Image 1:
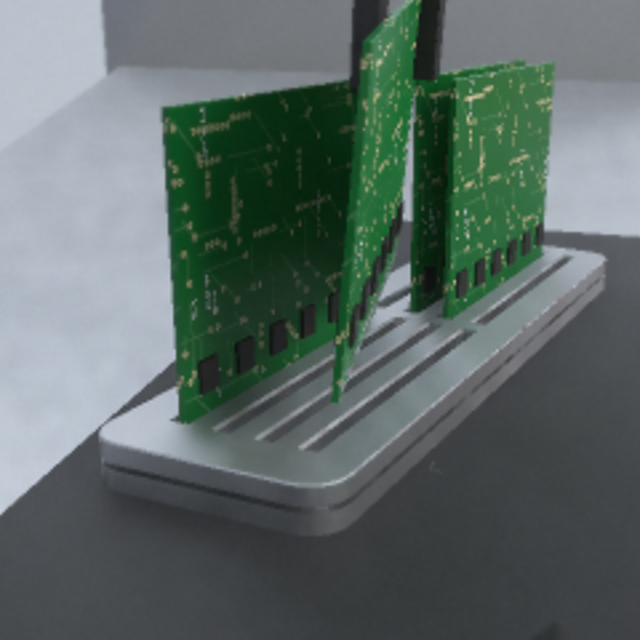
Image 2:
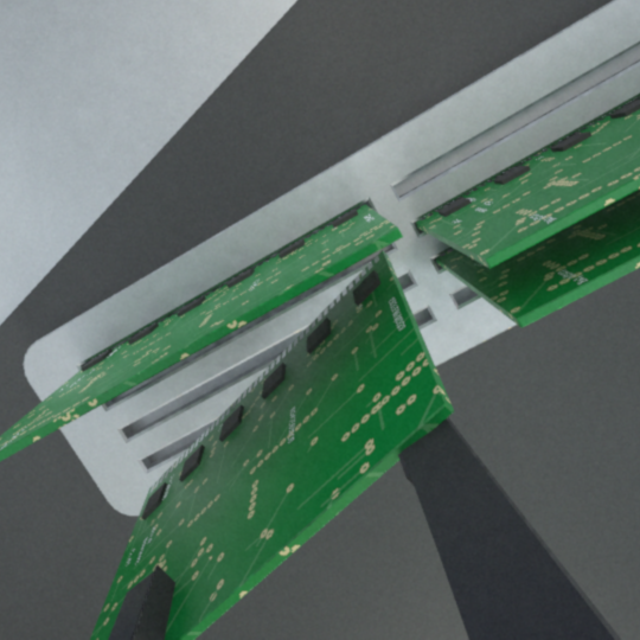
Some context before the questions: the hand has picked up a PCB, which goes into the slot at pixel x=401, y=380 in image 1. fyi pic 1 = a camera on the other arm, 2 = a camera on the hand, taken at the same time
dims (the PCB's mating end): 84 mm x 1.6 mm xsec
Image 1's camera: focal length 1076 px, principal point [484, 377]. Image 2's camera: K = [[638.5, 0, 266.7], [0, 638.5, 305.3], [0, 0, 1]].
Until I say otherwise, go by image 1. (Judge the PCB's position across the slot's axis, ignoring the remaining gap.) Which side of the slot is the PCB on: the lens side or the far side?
the far side
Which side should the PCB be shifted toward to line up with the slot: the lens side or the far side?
the lens side
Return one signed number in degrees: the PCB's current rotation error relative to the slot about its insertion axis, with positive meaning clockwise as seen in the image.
-18
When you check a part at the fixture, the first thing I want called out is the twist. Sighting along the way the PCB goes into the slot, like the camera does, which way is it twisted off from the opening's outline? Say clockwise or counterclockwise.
counterclockwise
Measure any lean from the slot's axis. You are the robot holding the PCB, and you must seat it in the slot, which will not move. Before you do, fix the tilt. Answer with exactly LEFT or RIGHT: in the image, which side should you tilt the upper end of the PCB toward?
LEFT
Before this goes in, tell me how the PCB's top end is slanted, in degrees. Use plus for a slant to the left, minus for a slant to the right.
-5°
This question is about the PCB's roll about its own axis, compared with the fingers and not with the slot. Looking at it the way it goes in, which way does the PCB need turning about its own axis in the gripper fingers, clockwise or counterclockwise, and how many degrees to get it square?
8° clockwise
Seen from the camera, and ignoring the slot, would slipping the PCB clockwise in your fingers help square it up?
Yes
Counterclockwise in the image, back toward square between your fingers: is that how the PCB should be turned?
No
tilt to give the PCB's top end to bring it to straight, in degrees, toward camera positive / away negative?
-6°
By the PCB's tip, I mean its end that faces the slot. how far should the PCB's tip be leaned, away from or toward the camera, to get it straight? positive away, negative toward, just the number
-6°
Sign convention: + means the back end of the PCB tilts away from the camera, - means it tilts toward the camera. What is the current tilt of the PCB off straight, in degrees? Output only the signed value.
-6
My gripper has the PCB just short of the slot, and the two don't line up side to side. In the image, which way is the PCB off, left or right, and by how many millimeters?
Left, 8 mm
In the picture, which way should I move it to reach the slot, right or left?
right
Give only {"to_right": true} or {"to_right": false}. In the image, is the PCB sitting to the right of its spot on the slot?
{"to_right": false}
